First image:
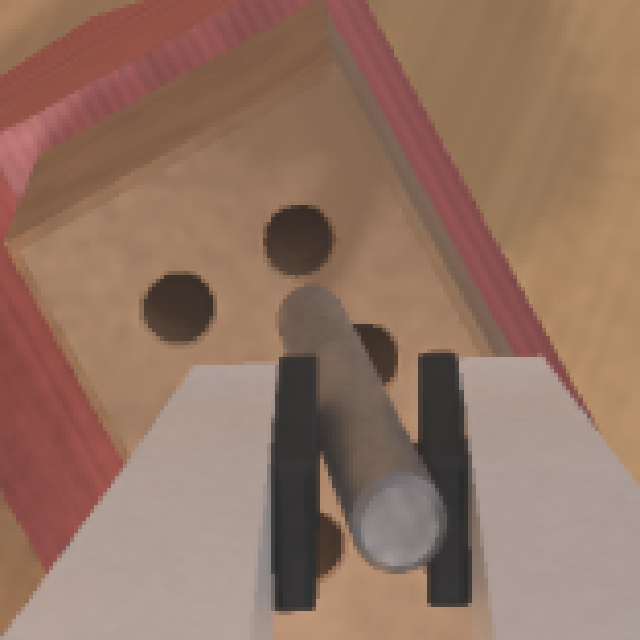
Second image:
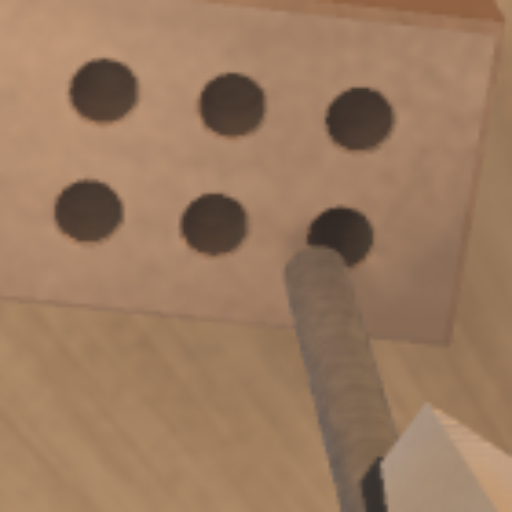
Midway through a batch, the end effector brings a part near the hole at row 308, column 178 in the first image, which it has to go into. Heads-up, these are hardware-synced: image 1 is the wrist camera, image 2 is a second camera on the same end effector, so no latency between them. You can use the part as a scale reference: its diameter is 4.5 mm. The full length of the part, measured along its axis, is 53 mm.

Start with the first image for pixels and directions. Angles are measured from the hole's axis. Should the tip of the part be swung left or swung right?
It should be swung right.

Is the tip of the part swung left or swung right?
It's swung left.

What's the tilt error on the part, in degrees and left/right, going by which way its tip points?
3° left

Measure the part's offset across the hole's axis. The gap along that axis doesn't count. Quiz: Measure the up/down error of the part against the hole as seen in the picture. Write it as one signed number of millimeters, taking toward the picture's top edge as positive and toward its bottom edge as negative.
+1.4 mm

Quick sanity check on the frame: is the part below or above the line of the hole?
Above

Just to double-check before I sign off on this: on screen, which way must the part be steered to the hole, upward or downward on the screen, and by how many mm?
Downward, 1.4 mm

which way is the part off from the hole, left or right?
right

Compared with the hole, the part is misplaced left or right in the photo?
Right

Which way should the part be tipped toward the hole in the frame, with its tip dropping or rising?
rising

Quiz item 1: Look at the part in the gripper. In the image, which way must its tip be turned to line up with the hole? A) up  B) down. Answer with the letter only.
A
